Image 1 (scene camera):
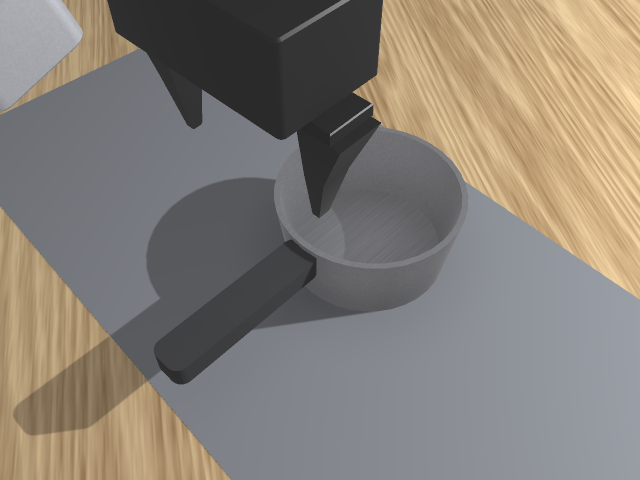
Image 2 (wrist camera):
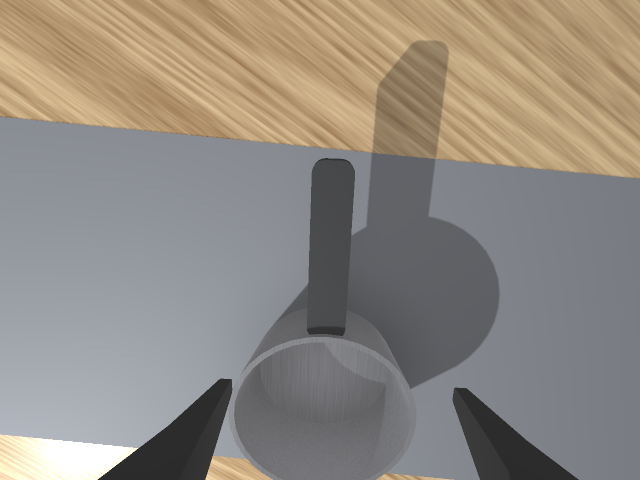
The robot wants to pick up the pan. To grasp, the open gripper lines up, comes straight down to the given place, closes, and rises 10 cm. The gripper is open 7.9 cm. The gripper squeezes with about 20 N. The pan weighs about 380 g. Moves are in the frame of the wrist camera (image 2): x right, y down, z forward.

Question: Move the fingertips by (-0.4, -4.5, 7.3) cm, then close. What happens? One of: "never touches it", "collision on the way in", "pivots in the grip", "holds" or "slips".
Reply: pivots in the grip
